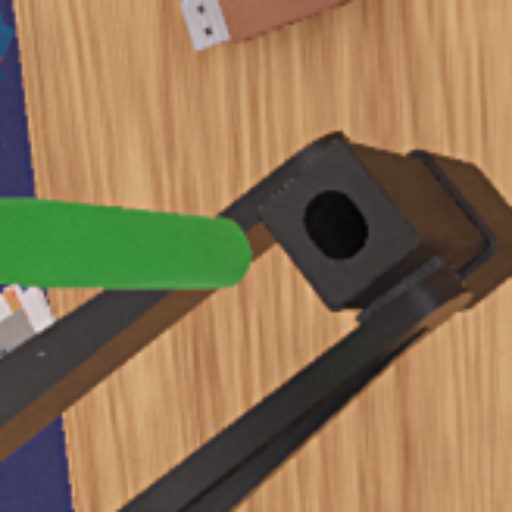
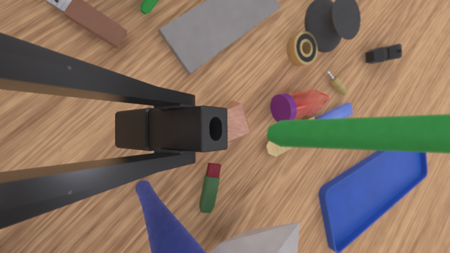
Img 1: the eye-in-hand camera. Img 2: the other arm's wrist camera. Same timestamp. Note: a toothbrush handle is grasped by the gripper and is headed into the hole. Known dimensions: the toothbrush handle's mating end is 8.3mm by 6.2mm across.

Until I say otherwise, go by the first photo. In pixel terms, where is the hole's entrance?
[335, 225]
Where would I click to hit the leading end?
[236, 253]
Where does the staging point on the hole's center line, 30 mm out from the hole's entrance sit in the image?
[247, 217]
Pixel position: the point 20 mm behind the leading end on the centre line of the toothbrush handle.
[160, 249]
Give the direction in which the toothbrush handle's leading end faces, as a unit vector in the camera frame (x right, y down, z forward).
[0.47, 0.04, 0.88]
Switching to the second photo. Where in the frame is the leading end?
[269, 133]
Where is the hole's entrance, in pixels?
[215, 128]
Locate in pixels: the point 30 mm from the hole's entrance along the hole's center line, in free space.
[284, 128]
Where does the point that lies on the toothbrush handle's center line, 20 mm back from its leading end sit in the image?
[338, 133]
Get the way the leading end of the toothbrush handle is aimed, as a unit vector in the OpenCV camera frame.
[-0.78, 0.02, 0.62]
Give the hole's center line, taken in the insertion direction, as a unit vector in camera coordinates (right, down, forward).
[-0.78, 0.01, 0.63]
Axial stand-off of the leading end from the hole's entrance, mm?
27.2 mm
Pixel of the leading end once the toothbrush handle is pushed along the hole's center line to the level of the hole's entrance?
[208, 133]
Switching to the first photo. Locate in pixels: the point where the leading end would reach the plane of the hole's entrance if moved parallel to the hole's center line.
[317, 256]
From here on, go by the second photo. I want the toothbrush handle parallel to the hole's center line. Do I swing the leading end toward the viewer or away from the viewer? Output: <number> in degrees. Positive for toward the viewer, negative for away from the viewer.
0
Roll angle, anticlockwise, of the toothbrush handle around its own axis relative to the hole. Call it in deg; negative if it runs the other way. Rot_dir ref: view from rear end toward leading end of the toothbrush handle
-25
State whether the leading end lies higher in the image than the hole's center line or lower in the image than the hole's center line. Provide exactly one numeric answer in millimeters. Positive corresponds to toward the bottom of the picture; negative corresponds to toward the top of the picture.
1.7
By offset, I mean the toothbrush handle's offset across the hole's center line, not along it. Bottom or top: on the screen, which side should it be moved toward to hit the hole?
top
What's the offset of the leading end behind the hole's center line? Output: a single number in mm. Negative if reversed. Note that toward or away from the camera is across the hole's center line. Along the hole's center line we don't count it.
-4.7
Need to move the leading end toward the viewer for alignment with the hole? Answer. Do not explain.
No
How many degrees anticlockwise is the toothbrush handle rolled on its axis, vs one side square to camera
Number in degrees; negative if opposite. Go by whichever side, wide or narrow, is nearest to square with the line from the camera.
-24
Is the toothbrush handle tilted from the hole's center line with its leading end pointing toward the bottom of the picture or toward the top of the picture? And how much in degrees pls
0 degrees
